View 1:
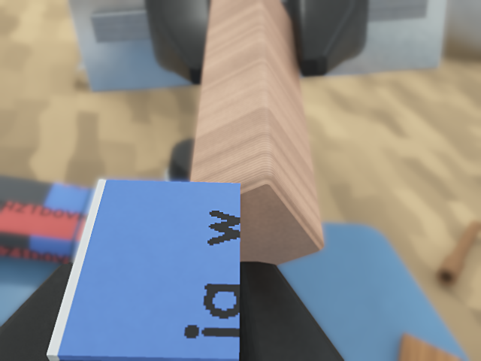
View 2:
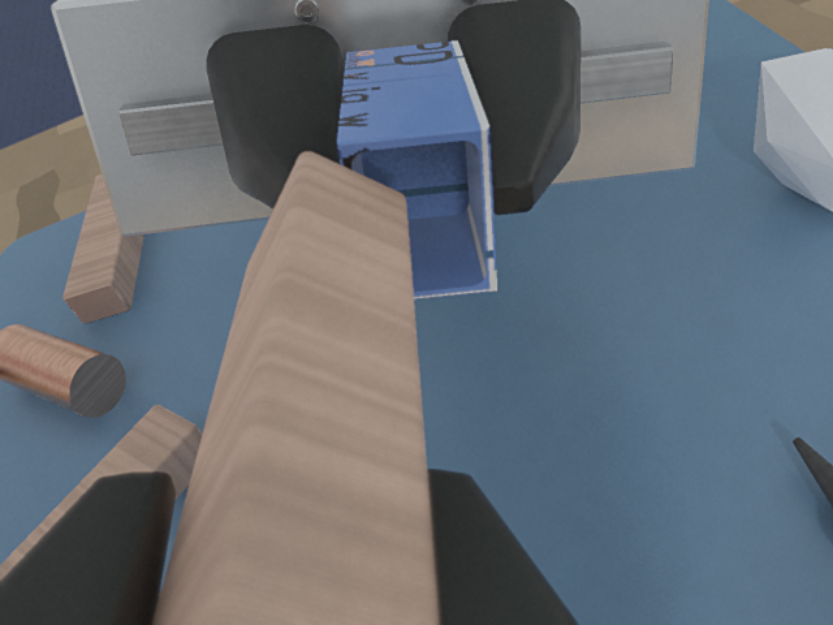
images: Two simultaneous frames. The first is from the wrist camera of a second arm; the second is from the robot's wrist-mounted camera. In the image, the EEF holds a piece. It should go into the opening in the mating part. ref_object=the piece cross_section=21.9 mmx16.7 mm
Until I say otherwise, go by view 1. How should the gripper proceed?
Twist the piece 33.0 deg counterclockwise, as seen from its rear end. Move the piece 1.43 cm left. Then push it straight in.

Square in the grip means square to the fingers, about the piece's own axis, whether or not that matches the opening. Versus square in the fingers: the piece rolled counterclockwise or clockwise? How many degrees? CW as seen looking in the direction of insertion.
Clockwise, 26.0 deg
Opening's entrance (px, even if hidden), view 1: (175, 233)
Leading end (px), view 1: (258, 233)
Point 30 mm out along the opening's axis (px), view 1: (189, 123)
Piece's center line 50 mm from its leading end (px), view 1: (254, 76)
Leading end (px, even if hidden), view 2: (325, 232)
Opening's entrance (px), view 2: (421, 221)
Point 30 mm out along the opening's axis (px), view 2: (434, 330)
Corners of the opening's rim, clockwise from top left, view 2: (349, 152), (479, 138), (487, 284), (370, 296)
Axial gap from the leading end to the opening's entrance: 0.04 cm
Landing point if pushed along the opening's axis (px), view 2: (325, 231)
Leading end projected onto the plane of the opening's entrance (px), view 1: (258, 235)
